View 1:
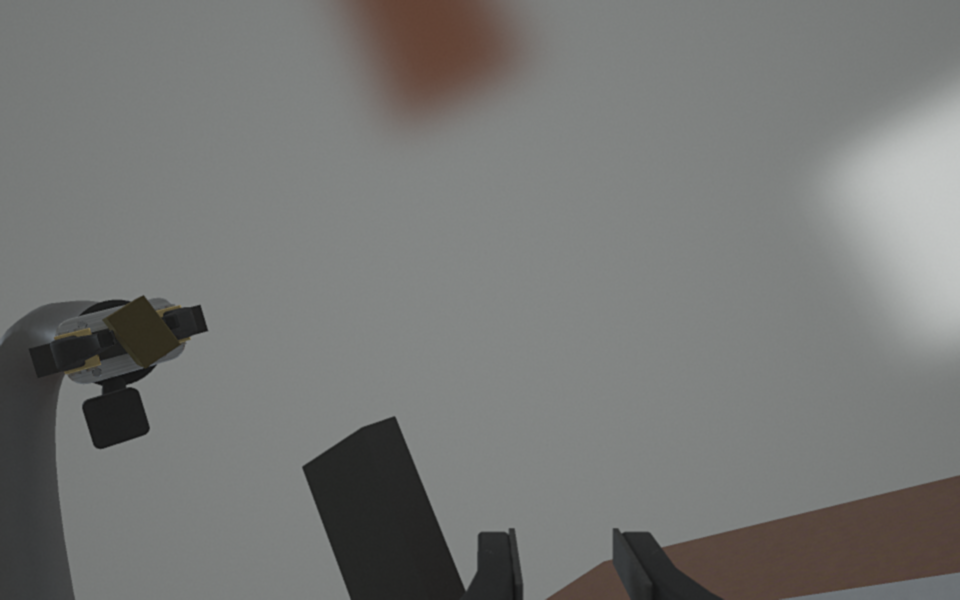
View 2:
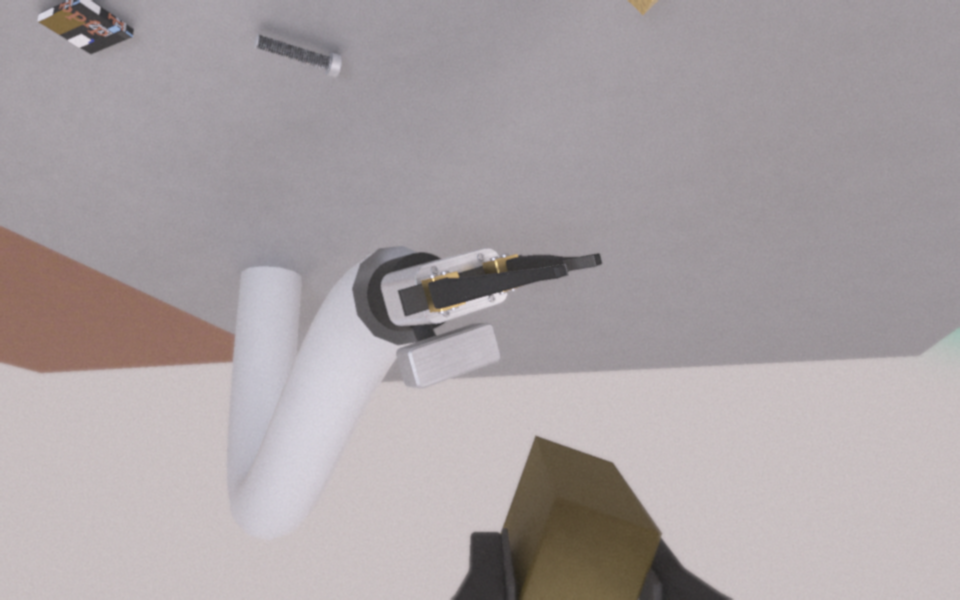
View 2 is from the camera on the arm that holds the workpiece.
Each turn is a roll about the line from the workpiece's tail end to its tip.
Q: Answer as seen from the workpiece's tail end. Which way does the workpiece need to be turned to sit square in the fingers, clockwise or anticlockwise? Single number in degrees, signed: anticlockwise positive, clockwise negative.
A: 19
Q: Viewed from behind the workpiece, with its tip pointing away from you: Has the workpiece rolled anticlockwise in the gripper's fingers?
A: no
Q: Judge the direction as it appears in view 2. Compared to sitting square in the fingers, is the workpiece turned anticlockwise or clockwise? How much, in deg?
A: 19 degrees clockwise
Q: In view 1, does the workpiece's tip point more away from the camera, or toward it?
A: toward
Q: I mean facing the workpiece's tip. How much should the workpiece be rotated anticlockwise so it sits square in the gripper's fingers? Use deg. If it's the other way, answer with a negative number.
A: -19
